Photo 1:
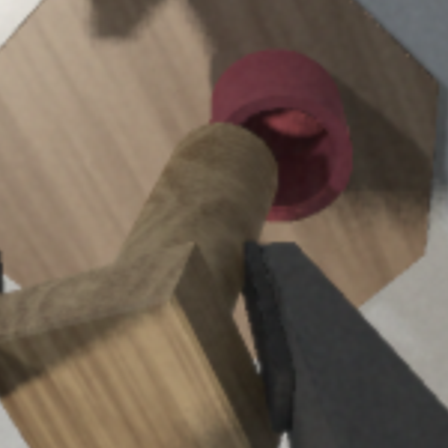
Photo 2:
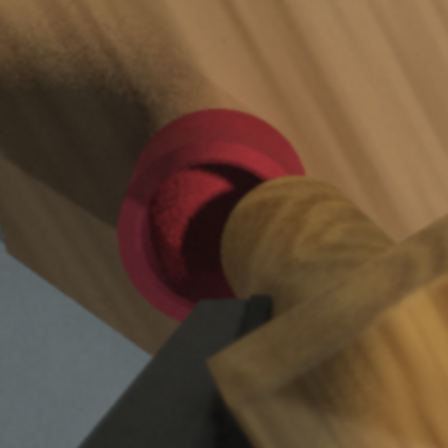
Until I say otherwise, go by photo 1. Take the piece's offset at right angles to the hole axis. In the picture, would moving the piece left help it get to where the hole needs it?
No

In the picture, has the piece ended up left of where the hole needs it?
Yes

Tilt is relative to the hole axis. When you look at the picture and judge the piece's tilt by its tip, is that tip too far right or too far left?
The tip is too far right.

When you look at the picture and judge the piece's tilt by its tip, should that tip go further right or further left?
The tip should go further left.
